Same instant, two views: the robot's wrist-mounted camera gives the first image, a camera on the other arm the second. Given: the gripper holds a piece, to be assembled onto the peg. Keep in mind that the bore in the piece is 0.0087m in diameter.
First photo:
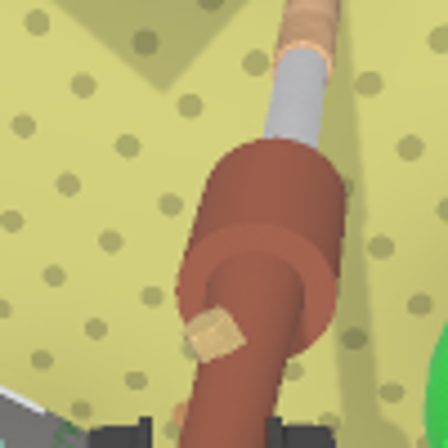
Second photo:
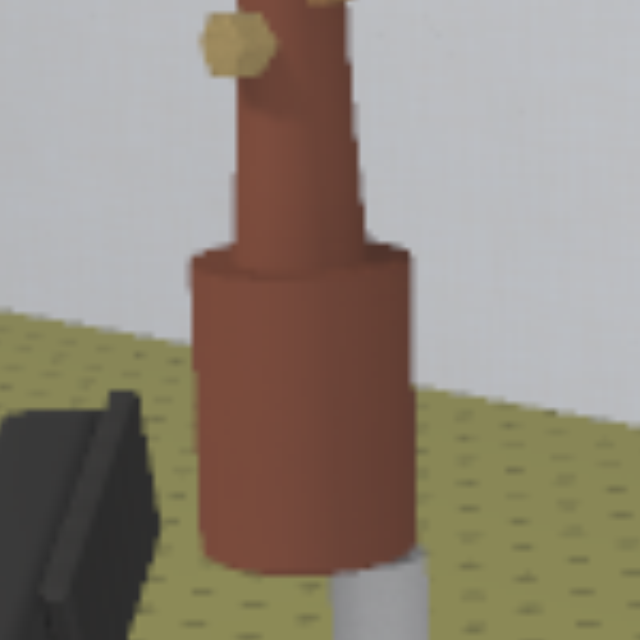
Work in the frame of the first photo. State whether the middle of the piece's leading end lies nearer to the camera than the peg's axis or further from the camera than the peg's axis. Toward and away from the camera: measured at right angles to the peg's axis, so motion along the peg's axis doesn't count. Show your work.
The first photo: leading end at (273, 203), peg at (273, 240)
The second photo: leading end at (309, 545), peg at (377, 553)
Let g be the gap along the axis, d the offset away from the first photo's camera, and s the offset to the right in the first photo
s ≈ -0.7 mm
In the first photo it looks -4.7 mm out along the axis: 0.43 g + 0.9 d = -4.7
In the second photo it looks 1.0 mm out along the axis: 0.96 g + 0.01 d + 0.27 s = 1.0
Solving: g = 1.3 mm, d = -5.8 mm
Final answer: Nearer
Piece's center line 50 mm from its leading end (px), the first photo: (230, 413)
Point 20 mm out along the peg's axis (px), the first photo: (261, 311)
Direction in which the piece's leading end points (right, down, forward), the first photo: [0.25, -0.56, 0.79]
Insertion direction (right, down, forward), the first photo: [0.23, -0.54, 0.81]
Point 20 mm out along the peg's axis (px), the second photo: (365, 323)
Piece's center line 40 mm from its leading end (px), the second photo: (294, 75)
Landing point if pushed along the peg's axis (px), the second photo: (309, 560)
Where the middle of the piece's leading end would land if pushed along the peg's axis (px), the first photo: (274, 199)
